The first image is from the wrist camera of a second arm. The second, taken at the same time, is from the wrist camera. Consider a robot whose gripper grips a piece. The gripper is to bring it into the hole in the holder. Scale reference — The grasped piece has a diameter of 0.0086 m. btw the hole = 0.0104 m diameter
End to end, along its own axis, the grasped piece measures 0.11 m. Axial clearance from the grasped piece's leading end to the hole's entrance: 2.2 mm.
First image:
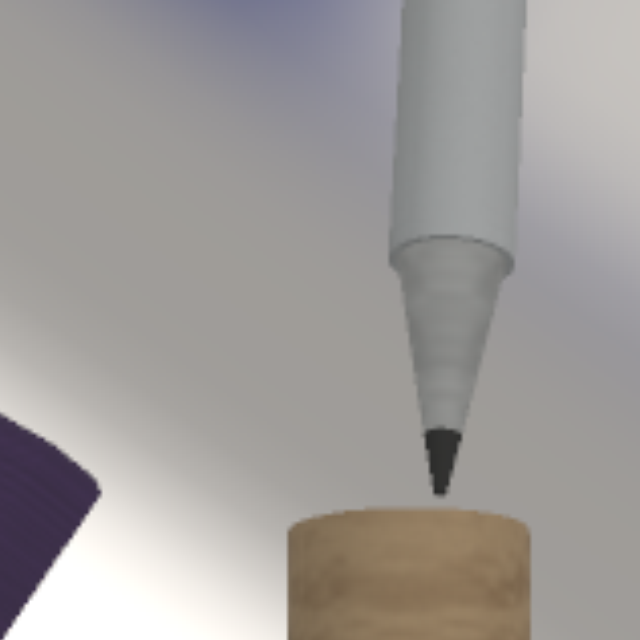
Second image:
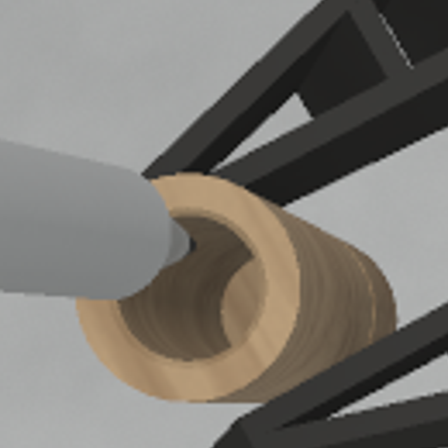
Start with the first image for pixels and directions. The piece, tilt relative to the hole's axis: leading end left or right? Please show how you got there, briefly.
Leading end at [439, 493]
30 mm back along its center line: [460, 78]
If it were straight, that would be at [436, 54]
The difference has a component of 24.5 px right
At about 14.7 px/mm, that's 24.5 / 14.7 = 1.7 mm
Its rear end leans asin(1.7 / 30) = 3° that way, so its leading end points left
Answer: Left
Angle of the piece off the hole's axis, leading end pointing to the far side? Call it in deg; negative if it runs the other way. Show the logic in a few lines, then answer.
Leading end at [439, 493]
30 mm back along its center line: [460, 78]
If it were straight, that would be at [436, 54]
The difference has a component of 20.3 px to the far side
At about 5.39 px/mm, that's 20.3 / 5.39 = 3.8 mm
Its rear end leans asin(3.8 / 30) = 7° that way, so its leading end points to the near side
Answer: -7
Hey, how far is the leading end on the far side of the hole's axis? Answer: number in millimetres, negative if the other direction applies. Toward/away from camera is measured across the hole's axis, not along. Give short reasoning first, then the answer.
Leading end at [439, 493], hole at [408, 532]
Gap along the axis ≈ 2.2 mm
Pushed straight in, it lands at [440, 525]
Its miss has a component of 6.0 px to the near side
Scale that way ≈ 2.94 px/mm
Offset = 6.0 / 2.94 = 2.0 mm
Answer: -2.0
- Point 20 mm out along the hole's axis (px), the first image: [406, 240]
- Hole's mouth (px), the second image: [187, 287]
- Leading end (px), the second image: [191, 246]
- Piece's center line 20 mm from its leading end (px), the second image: [86, 229]
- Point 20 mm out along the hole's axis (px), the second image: [125, 272]
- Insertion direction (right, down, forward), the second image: [0.07, 0.01, 1.00]
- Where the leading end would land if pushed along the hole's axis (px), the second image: [197, 248]
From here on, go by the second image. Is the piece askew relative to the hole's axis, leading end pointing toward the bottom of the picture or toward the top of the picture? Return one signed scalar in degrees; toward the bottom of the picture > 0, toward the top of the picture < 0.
-1
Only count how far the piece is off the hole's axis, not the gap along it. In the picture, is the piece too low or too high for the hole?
It's too high in the picture.
